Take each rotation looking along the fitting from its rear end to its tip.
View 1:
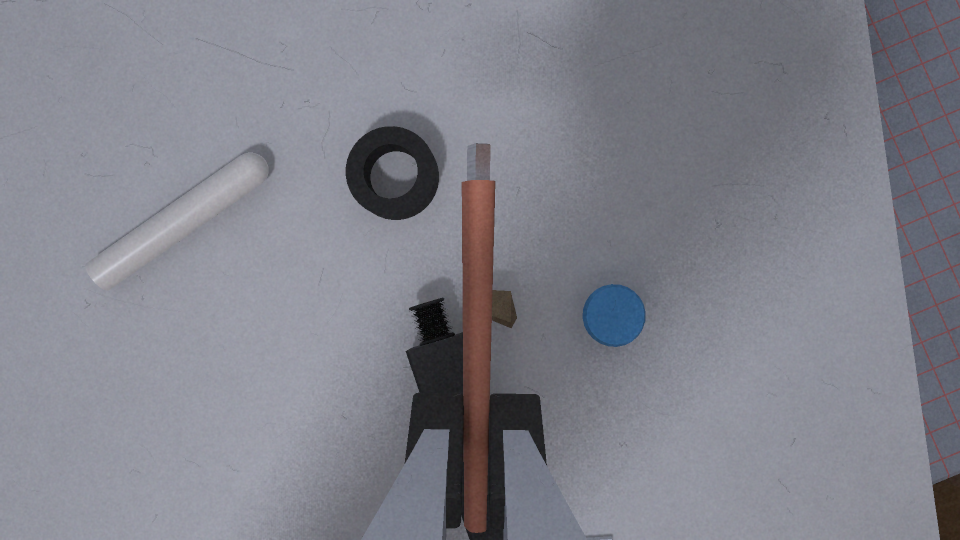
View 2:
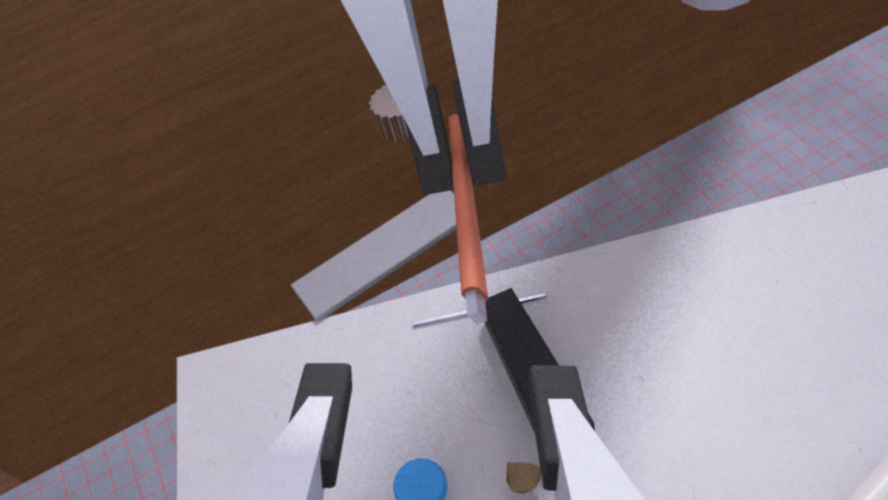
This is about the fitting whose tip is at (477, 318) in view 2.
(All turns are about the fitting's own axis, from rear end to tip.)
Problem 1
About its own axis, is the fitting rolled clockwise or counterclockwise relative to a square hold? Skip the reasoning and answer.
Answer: clockwise
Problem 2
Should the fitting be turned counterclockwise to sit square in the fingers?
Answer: yes
